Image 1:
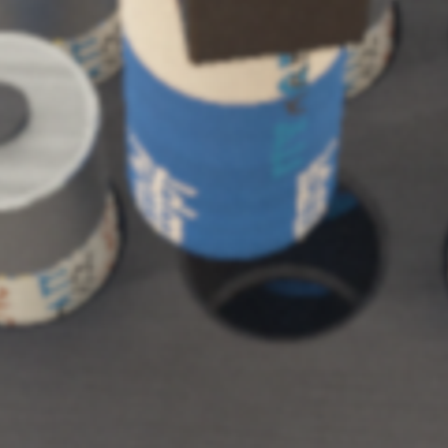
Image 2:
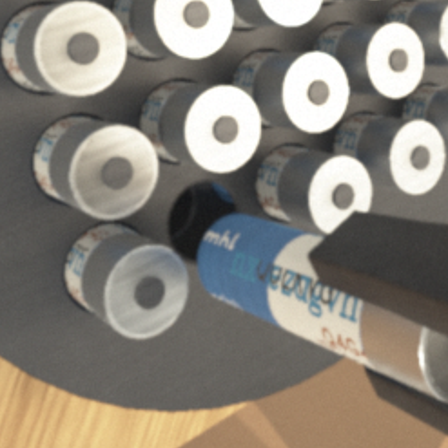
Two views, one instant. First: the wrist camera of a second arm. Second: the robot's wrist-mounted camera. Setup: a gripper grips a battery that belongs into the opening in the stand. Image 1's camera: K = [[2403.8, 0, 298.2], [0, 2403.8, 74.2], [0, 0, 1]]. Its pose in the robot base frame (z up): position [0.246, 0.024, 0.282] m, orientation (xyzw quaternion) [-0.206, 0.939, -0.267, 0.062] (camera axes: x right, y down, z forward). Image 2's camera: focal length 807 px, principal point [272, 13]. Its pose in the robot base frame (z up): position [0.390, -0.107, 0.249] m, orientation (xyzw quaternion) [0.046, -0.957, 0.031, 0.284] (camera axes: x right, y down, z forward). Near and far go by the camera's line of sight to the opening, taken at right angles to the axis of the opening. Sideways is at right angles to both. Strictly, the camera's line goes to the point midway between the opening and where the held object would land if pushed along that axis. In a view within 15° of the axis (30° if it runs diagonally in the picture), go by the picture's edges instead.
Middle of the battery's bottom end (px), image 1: [232, 168]
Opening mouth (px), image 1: [283, 246]
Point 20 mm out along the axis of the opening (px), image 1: [281, 141]
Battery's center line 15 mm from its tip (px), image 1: [234, 79]
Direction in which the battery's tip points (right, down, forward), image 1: [-0.04, 0.53, 0.85]
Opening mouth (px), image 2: [205, 221]
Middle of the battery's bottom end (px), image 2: [233, 256]
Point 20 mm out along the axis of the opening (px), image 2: [248, 238]
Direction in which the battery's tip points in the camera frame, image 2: [-0.58, 0.05, 0.81]
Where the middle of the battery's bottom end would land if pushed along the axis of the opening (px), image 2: [192, 238]
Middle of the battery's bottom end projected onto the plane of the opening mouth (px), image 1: [237, 267]
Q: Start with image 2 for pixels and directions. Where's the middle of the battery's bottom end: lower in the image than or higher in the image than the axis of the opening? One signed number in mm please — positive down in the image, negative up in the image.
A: 4.7
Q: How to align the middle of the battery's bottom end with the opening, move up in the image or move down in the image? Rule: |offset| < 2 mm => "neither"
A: Up
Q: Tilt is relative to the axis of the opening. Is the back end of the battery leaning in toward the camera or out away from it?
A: away
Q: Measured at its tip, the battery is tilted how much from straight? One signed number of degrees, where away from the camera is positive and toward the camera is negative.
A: -1.6°
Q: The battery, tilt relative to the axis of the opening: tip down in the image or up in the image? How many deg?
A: Down, 1.9°
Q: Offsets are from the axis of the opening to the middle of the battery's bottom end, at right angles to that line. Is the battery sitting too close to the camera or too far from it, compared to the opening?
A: Too close
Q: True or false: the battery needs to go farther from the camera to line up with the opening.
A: True
